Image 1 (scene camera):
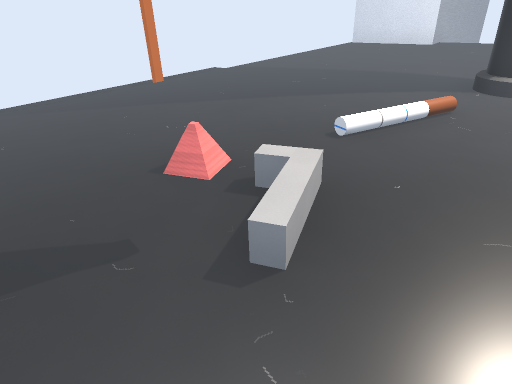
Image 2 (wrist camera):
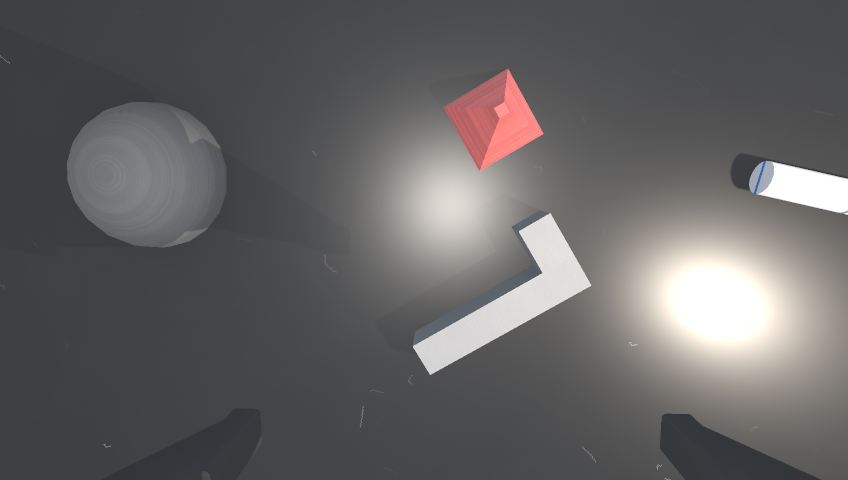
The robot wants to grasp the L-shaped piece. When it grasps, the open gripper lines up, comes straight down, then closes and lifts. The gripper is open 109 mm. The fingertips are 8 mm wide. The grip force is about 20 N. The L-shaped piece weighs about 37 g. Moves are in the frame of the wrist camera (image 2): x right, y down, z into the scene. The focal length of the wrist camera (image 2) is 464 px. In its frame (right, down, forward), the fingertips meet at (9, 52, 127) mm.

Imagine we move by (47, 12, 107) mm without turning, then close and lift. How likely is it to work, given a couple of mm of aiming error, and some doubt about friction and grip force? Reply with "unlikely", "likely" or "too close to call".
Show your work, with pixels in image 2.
Open fingertips: (427, 365) and (644, 367)
Their height above the table: 9 mm
Way in: a finger hits the L-shaped piece at (425, 367).
Answer: unlikely
